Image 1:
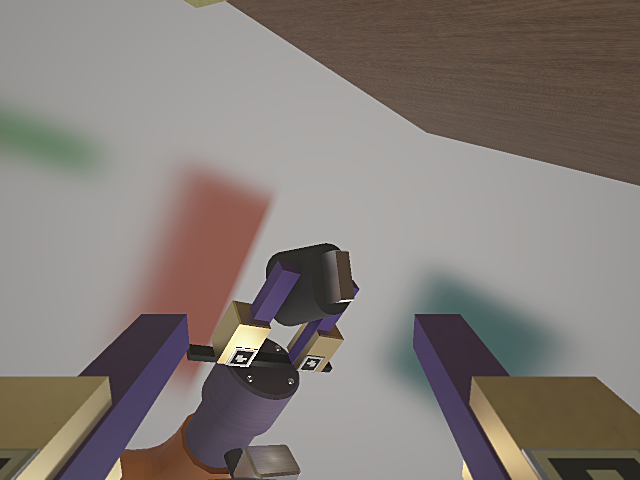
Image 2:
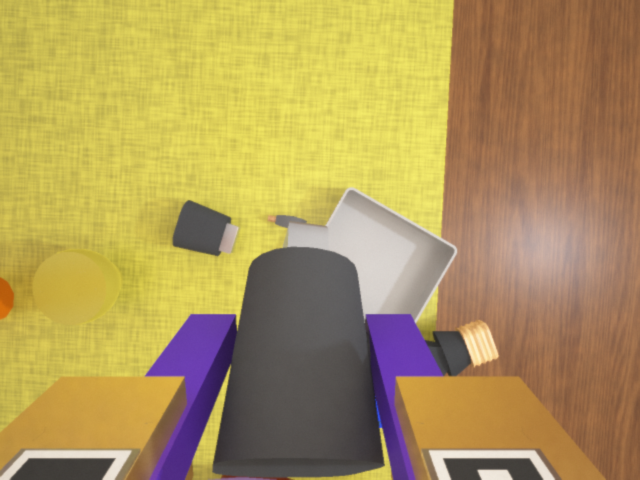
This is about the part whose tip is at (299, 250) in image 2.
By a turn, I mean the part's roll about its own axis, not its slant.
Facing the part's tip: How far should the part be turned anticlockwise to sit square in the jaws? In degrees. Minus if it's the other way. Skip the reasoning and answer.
-13
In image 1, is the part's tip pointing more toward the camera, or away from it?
Toward
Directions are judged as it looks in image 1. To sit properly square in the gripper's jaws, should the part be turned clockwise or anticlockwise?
Clockwise
